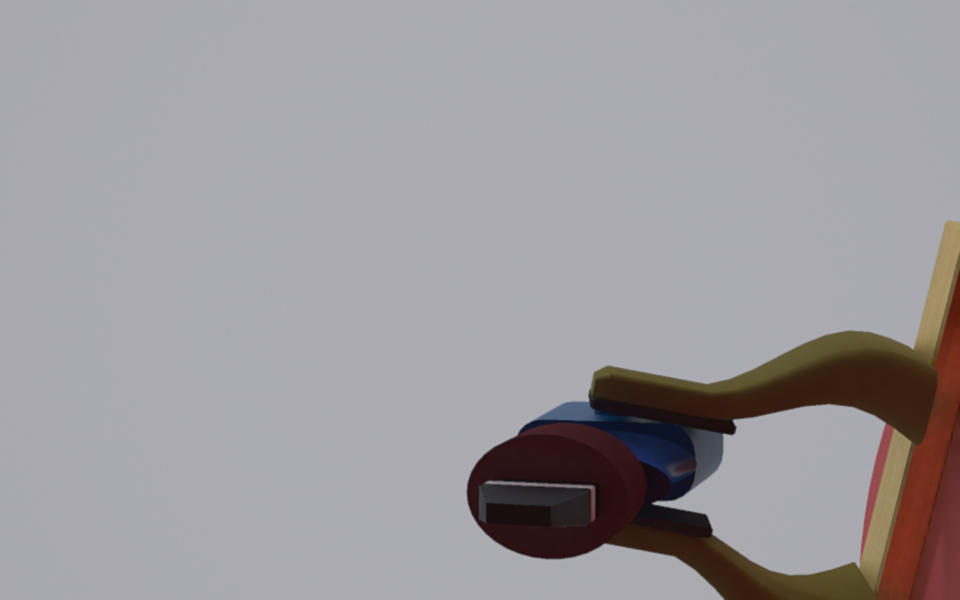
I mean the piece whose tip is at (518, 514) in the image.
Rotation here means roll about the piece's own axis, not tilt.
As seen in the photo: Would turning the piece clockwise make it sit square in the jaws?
Yes
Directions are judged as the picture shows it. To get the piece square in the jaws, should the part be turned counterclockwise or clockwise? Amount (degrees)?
Clockwise, 13.3 degrees
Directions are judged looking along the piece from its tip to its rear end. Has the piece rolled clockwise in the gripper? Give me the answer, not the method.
No
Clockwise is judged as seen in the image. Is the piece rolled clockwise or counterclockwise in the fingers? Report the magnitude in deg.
Counterclockwise, 13.3 degrees
